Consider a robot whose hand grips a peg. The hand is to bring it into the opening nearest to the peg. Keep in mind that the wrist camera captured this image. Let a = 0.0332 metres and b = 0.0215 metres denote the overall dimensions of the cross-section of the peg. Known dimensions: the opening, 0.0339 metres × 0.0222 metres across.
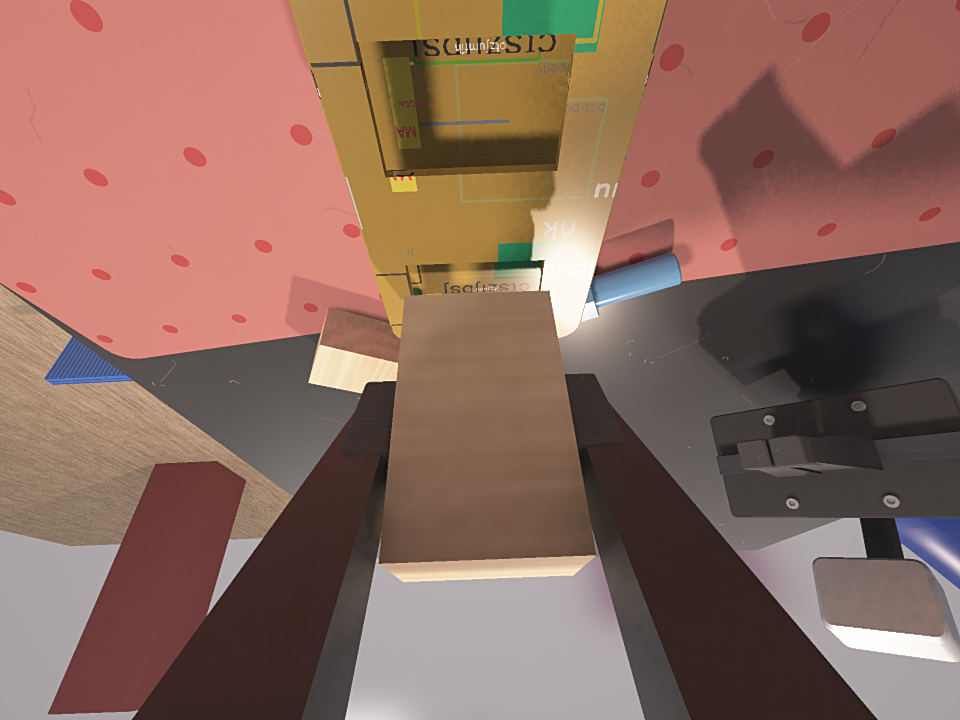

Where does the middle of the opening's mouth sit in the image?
(476,294)
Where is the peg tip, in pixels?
(478,323)
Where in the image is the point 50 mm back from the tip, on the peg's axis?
(486,535)
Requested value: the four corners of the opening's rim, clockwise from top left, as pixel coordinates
(405,265), (544,259), (536,319), (418,324)
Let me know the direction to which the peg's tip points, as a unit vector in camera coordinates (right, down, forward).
[-0.03, -0.82, 0.57]
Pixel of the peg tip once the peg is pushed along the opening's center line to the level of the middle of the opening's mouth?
(477,294)
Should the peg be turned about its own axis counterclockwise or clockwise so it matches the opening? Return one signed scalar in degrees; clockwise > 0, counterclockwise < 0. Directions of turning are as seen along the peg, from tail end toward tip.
0
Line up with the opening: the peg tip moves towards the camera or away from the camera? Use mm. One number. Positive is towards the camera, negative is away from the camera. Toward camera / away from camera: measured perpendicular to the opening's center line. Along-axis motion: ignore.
0.0
